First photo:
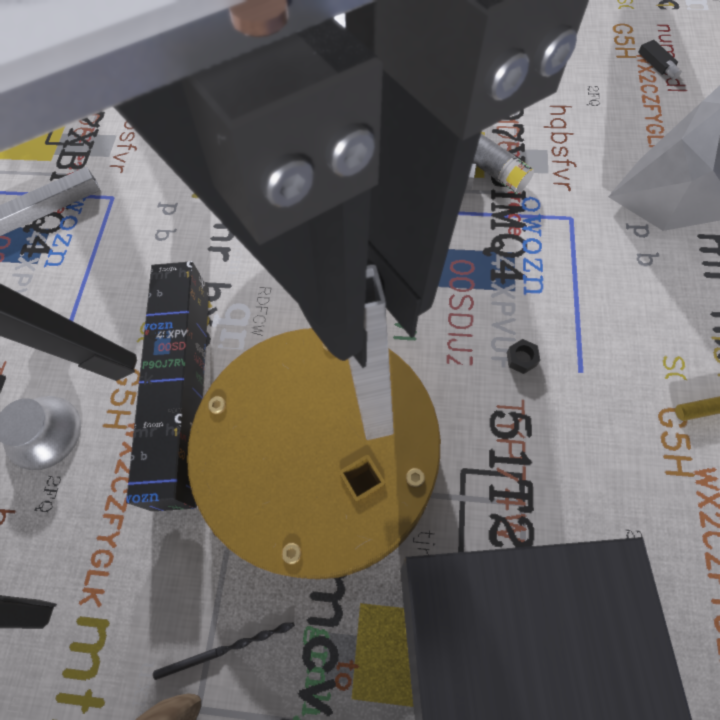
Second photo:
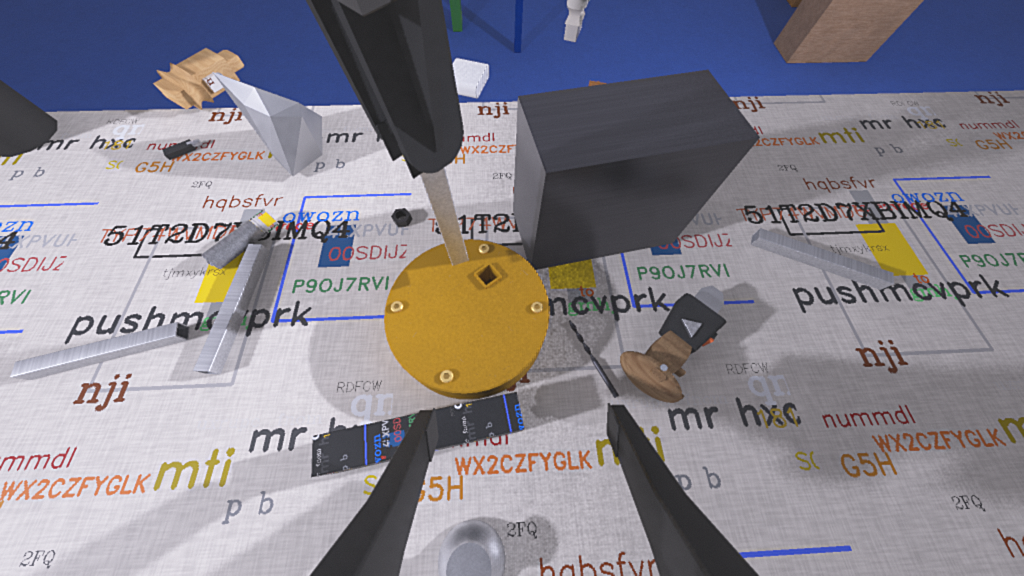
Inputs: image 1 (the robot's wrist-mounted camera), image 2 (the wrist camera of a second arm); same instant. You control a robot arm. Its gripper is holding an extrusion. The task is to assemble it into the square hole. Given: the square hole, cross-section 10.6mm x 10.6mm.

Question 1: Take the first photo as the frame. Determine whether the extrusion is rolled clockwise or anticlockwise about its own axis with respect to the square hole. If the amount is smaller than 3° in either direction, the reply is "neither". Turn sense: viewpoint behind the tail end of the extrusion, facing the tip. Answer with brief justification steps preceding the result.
Across its tip, its midline runs from [363, 427] to [390, 421]
Matched to the square hole, that would run from [365, 431] to [389, 417]
So it's rolled about 18° clockwise
Final answer: Clockwise

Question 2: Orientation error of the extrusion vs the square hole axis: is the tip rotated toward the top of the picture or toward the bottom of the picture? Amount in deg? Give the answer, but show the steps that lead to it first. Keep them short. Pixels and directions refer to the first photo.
Tip at [377, 424]
50 mm back along its center line: [368, 366]
If it were straight, that would be at [372, 372]
The difference has a component of 6.3 px toward the top of the picture
At about 3.38 px/mm, that's 6.3 / 3.38 = 1.9 mm
Its tail end leans asin(1.9 / 50) = 2° that way, so its tip points toward the bottom of the picture
Final answer: Down, 2°

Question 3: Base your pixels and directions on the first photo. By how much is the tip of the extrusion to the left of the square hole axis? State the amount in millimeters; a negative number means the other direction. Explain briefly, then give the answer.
Tip at [377, 424], square hole at [362, 477]
Gap along the axis ≈ 15.8 mm
Pushed straight in, it lands at [378, 435]
Its miss has a component of 16.4 px to the right
Scale that way ≈ 2.63 px/mm
Offset = 16.4 / 2.63 = 6.2 mm
Final answer: -6.2

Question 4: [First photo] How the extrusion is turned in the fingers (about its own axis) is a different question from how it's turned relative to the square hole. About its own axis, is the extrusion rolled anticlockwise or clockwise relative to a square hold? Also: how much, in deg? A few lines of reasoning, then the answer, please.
Across its tip, its midline runs from [363, 427] to [390, 421]
Square in the fingers, that would run from [365, 432] to [388, 416]
So it's rolled about 23° clockwise
Final answer: Clockwise, 23°

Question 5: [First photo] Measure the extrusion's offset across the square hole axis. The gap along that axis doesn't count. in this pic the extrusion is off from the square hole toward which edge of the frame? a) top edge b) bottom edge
a

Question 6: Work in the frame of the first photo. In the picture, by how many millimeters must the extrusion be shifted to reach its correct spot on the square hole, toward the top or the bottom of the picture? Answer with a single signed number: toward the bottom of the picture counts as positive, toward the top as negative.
+16.0 mm
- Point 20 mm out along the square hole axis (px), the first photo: [359, 466]
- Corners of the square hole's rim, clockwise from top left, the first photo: [342, 472], [367, 458], [381, 482], [356, 497]
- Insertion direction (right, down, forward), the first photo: [0.05, 0.39, 0.92]
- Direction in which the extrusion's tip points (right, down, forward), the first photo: [0.07, 0.42, 0.90]
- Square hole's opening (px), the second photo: [487, 274]
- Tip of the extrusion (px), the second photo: [458, 256]
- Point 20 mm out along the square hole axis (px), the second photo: [486, 258]
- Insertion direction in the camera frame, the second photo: [-0.01, 0.43, 0.90]
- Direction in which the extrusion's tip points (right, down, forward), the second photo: [0.02, 0.41, 0.91]
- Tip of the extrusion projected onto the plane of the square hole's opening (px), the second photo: [461, 269]

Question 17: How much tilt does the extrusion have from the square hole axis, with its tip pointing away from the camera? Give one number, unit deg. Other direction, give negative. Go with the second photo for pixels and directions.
1
